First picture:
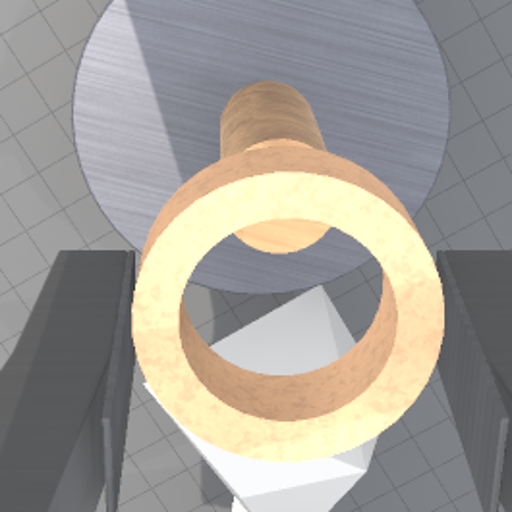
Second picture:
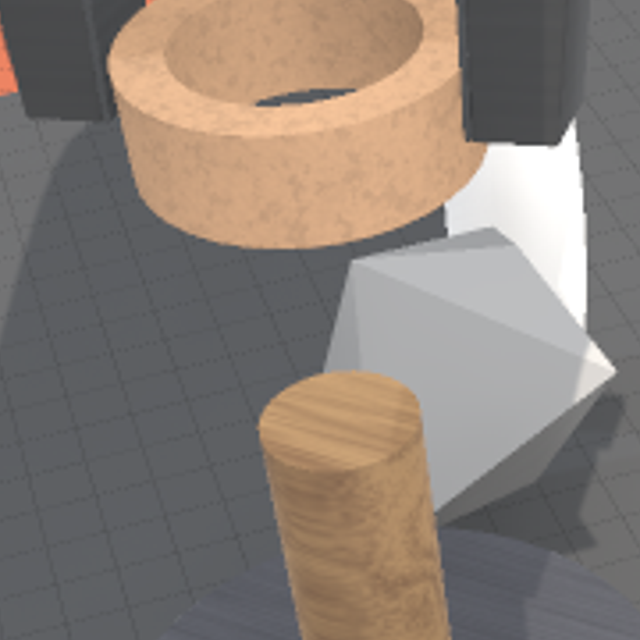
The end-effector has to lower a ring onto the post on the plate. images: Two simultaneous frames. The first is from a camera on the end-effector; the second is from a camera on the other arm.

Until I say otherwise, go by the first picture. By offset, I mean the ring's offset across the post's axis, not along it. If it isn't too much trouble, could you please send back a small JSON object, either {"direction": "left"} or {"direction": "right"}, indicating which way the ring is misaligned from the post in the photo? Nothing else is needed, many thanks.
{"direction": "left"}
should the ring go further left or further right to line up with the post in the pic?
further right
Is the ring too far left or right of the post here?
left
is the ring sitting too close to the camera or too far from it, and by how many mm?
too far from the camera, 1.0 mm
